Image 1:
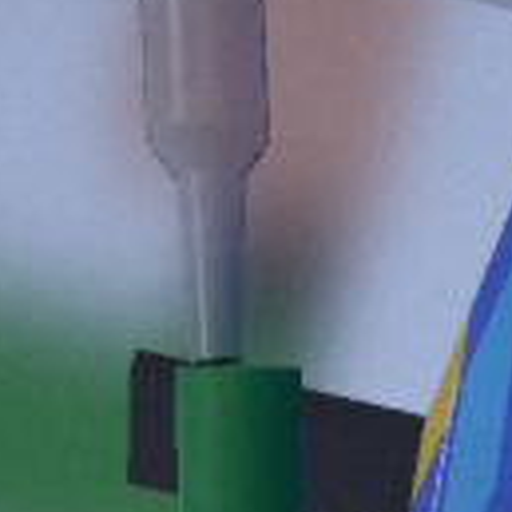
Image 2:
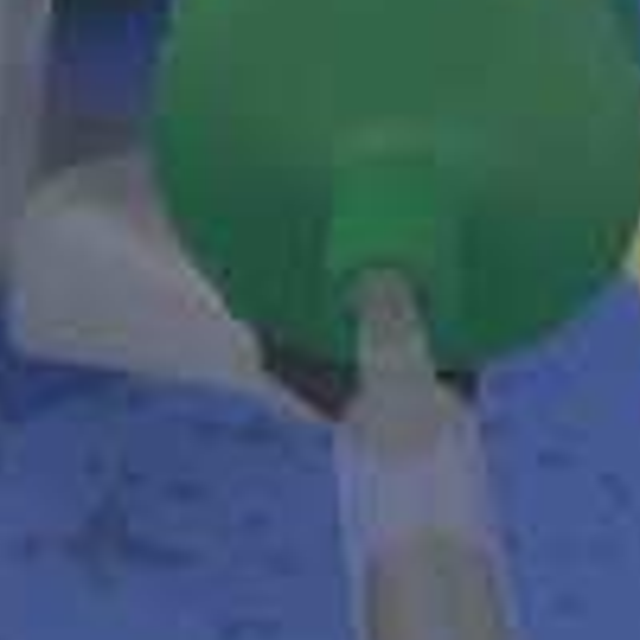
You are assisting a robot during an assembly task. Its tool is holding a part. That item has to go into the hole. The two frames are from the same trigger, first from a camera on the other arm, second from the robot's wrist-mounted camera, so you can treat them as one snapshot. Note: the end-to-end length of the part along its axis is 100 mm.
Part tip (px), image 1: [218, 362]
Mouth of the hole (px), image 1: [239, 367]
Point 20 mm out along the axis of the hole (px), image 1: [235, 106]
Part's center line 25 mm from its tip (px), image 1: [204, 46]
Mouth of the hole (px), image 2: [388, 311]
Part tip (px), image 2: [384, 295]
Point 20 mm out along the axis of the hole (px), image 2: [373, 479]
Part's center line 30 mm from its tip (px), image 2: [424, 554]
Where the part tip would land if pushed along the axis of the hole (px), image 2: [385, 292]
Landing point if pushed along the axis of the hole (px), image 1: [218, 367]

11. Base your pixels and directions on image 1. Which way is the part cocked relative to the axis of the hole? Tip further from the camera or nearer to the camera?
Nearer

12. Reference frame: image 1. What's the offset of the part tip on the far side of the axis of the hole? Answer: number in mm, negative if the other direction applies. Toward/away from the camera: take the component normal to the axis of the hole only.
-0.4
